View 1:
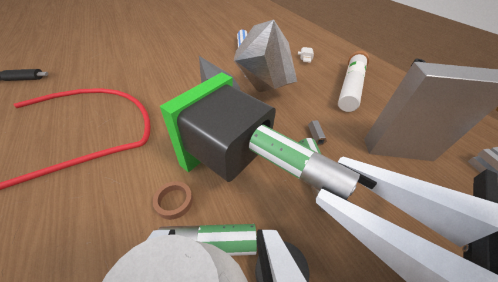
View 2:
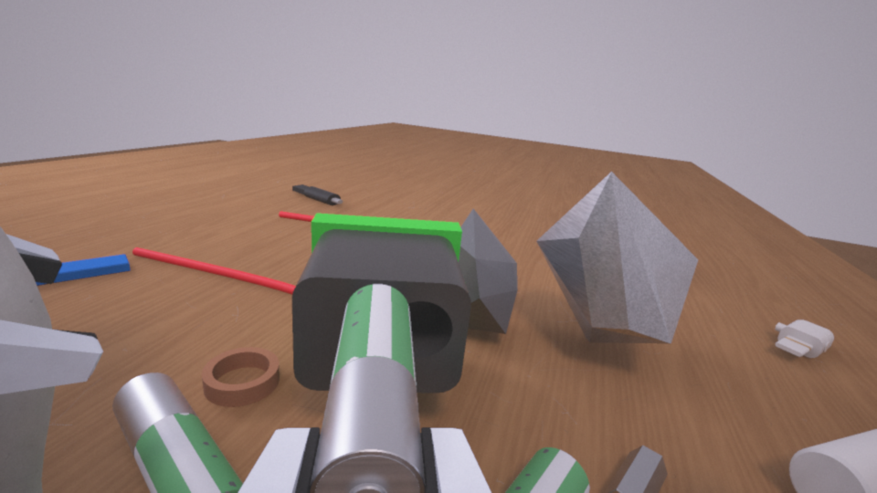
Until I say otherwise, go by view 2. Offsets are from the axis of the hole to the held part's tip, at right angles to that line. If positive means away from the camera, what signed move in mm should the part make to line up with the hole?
+10.6 mm

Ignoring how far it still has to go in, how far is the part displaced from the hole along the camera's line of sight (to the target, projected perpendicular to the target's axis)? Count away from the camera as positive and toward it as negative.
-10.6 mm

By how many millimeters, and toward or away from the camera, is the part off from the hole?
10.6 mm toward the camera.

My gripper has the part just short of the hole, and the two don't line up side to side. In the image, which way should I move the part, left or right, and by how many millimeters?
Right, 14.4 mm
